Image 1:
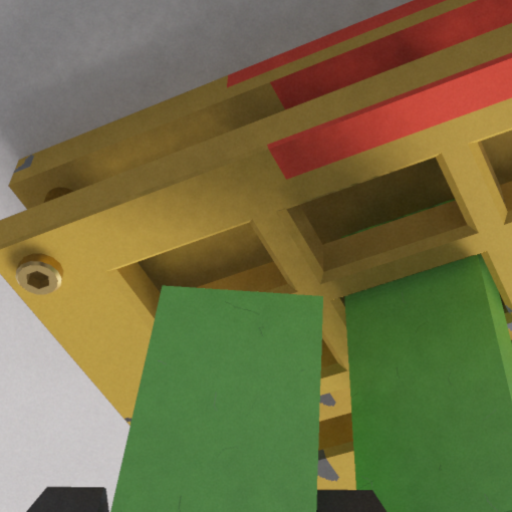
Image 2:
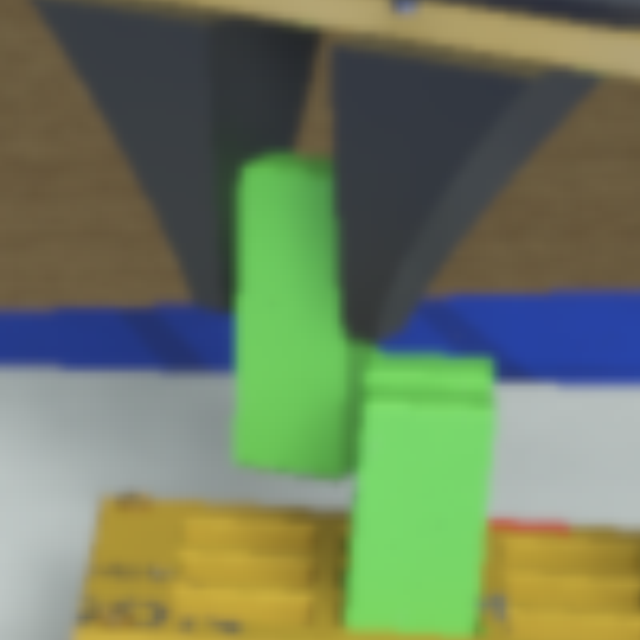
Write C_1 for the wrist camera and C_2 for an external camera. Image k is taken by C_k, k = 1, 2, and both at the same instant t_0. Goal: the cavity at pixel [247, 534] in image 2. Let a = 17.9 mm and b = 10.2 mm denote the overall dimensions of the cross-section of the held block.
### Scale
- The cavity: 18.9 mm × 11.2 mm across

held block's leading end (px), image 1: (242, 318)
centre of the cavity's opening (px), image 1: (201, 281)
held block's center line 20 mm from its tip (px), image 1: (223, 472)
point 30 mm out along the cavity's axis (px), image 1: (177, 491)
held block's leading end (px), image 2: (302, 466)
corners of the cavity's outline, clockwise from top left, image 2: (186, 519), (311, 526), (310, 550), (183, 542)
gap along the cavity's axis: 10.9 mm
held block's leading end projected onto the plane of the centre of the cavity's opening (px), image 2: (297, 533)
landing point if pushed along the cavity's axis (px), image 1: (247, 253)
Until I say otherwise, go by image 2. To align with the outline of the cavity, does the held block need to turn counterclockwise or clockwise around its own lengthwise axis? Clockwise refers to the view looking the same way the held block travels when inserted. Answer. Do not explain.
counterclockwise
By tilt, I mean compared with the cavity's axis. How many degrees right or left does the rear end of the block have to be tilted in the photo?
2.7° right.
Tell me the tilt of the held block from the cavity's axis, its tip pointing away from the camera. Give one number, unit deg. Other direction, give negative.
-0.6
